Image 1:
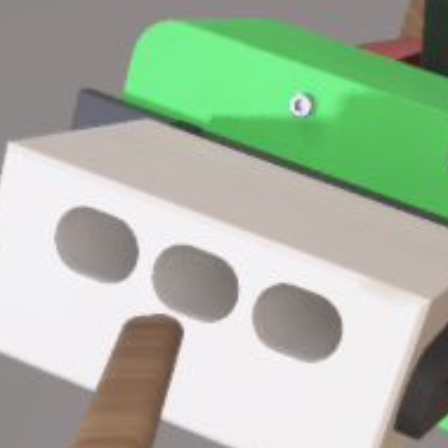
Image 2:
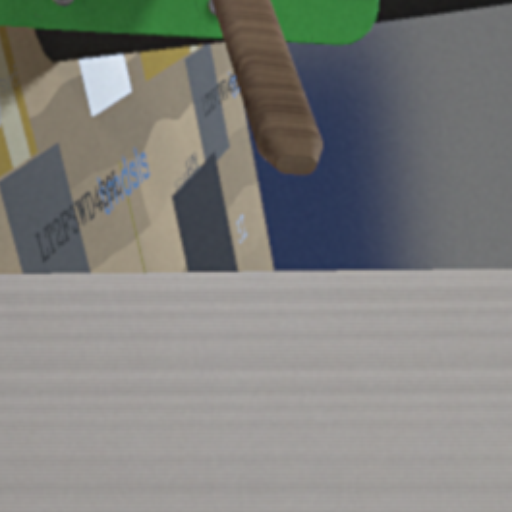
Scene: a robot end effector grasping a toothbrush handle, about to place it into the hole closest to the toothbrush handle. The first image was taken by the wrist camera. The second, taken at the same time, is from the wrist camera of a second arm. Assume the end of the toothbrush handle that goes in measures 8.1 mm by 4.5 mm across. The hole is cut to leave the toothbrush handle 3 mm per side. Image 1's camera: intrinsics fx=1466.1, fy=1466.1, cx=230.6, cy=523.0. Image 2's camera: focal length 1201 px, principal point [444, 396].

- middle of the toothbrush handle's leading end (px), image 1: [155, 324]
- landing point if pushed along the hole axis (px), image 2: [266, 328]
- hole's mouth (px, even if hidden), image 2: [318, 336]
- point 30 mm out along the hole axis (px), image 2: [343, 161]
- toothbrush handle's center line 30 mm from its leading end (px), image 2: [252, 34]
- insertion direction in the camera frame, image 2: [-0.03, 0.73, -0.68]
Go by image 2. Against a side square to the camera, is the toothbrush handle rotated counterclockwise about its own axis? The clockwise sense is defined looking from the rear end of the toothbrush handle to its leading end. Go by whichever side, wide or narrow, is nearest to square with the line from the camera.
yes
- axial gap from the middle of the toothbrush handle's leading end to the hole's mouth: 27.7 mm
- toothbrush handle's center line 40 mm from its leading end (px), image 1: [118, 428]
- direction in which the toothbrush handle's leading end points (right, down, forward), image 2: [0.28, 0.71, -0.65]
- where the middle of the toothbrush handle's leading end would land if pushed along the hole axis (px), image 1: [229, 288]
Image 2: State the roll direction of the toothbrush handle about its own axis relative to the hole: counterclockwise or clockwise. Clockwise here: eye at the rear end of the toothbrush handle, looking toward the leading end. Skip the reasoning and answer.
counterclockwise
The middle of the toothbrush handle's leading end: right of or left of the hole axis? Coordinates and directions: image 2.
left
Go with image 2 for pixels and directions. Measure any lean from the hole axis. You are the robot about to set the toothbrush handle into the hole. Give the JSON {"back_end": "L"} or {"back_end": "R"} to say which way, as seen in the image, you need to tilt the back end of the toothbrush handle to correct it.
{"back_end": "R"}
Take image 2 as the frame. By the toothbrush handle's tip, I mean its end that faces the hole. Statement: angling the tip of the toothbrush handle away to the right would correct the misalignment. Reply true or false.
false
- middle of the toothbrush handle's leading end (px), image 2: [296, 164]
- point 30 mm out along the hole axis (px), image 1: [110, 322]
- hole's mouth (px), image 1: [195, 283]
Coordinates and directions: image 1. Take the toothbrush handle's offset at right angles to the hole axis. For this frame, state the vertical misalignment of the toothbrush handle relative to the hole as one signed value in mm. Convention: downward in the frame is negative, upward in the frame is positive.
-2.7 mm
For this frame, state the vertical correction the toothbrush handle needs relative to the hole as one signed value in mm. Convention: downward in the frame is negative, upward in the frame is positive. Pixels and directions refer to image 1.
+2.7 mm
